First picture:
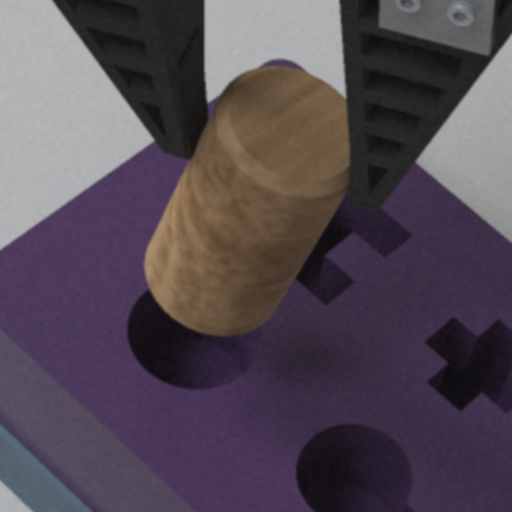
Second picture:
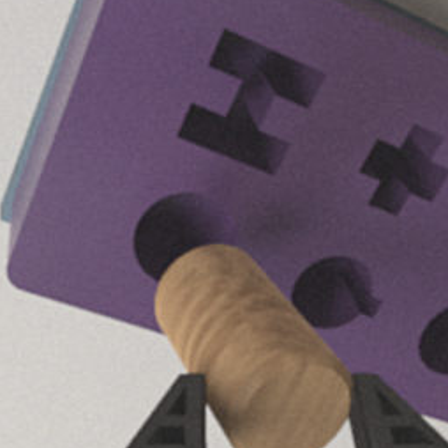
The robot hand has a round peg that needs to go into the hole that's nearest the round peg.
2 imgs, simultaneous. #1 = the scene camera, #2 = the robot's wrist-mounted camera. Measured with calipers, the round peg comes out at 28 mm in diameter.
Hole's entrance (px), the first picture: (195,331)
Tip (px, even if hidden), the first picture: (211,279)
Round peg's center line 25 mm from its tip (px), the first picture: (247,211)
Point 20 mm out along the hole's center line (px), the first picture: (202,278)
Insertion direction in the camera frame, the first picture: [-0.17, 0.53, 0.83]
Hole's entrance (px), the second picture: (185,241)
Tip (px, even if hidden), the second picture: (206,293)
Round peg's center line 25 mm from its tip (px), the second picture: (243,344)
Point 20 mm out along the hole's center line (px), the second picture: (195,278)
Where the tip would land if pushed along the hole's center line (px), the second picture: (194,248)
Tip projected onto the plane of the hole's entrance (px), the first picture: (202,343)
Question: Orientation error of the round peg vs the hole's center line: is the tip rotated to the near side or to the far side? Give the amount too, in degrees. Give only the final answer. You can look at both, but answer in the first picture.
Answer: 1 degree to the far side
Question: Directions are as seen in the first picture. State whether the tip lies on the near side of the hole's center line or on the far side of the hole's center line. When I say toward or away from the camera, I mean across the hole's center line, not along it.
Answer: Near side
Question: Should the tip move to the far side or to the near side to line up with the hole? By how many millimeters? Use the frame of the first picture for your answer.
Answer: 2.6 mm to the far side
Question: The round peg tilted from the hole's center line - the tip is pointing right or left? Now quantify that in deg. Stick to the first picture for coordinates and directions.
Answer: 11 degrees left
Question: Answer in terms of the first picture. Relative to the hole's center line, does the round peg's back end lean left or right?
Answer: Right
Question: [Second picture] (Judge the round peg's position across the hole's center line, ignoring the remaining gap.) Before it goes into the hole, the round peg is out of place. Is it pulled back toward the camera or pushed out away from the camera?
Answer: Pushed out
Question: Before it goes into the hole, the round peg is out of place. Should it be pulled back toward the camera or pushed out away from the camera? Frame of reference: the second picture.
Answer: Pulled back
